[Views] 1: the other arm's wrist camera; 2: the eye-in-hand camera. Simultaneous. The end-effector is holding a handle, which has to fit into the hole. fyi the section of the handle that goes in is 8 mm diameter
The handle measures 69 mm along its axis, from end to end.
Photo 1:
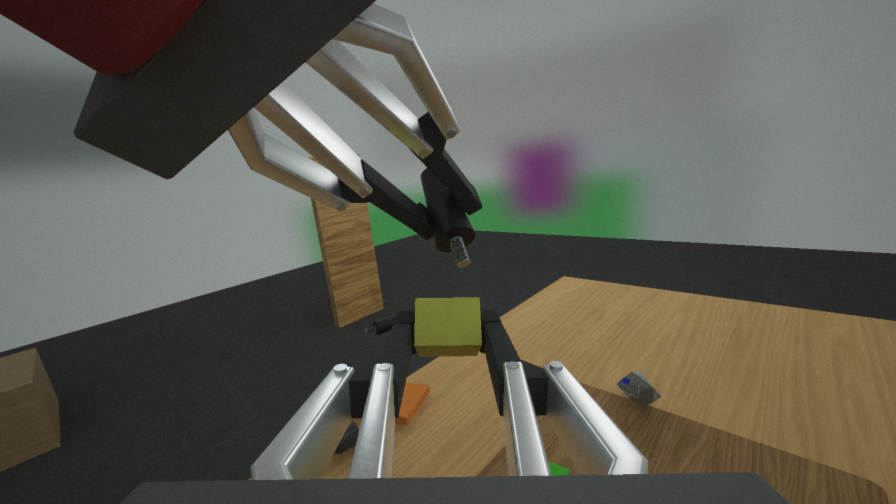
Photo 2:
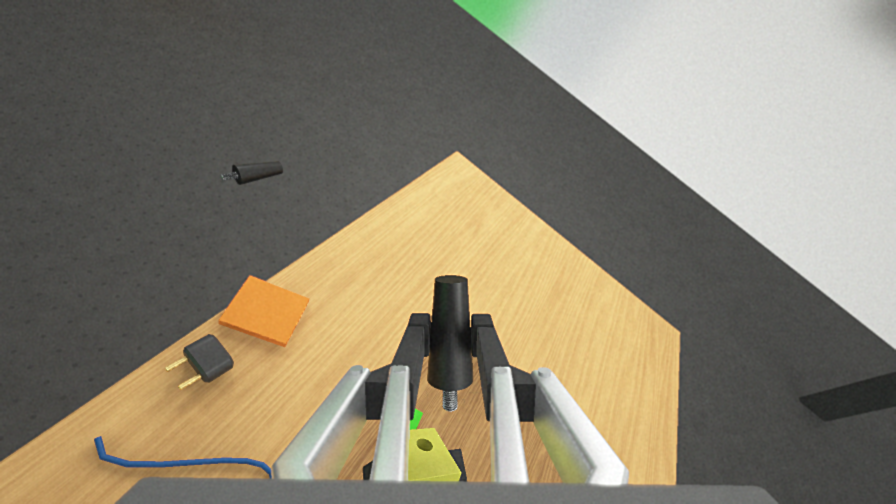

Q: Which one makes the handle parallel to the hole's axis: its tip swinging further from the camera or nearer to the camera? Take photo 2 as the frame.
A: nearer

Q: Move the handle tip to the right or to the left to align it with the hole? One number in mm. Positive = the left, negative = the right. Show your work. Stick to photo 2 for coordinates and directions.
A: Tip at (449, 407), hole at (424, 444)
Gap along the axis ≈ 24.6 mm
Pushed straight in, it lands at (436, 447)
Its miss has a component of 12.0 px to the right
Scale that way ≈ 1.89 px/mm
Offset = 12.0 / 1.89 = 6.3 mm
=> 6.3

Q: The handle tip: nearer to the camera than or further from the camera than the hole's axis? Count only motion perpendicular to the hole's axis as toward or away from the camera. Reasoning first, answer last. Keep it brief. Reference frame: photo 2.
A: Photo 2: tip at (449, 407), hole at (424, 444)
Photo 1: tip at (463, 264), hole at (453, 309)
Let g be the gap along the axis, d the offset away from photo 2's camera, and s the offset to the right in photo 2
s ≈ 6.3 mm
In photo 2 it looks 20.6 mm out along the axis: 0.8 g + 0.6 d - 0.01 s = 20.6
In photo 1 it looks 24.4 mm out along the axis: 0.96 g - 0.21 d + 0.16 s = 24.4
Solving: g = 24.7 mm, d = 1.5 mm
=> further

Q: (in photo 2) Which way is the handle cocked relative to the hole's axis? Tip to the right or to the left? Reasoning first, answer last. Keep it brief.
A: Tip at (449, 407)
50 mm back along its center line: (450, 316)
If it were straight, that would be at (479, 320)
The difference has a component of 28.4 px to the left
At about 2.02 px/mm, that's 28.4 / 2.02 = 14.1 mm
Its rear end leans asin(14.1 / 50) = 16° that way, so its tip points to the right
=> right

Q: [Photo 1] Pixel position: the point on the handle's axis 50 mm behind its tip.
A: (440, 197)

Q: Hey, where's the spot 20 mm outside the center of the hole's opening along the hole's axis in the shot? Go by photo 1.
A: (453, 273)

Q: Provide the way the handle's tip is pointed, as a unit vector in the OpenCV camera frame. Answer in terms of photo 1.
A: [0.27, 0.82, -0.50]

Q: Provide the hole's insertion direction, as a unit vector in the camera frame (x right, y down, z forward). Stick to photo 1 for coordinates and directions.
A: [0.01, 0.91, -0.40]

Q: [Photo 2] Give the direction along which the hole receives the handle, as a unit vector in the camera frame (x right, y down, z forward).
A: [-0.29, 0.94, 0.17]

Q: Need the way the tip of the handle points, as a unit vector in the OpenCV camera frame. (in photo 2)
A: [-0.01, 0.98, 0.19]

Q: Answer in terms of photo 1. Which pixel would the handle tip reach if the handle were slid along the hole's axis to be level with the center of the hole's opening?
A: (465, 307)
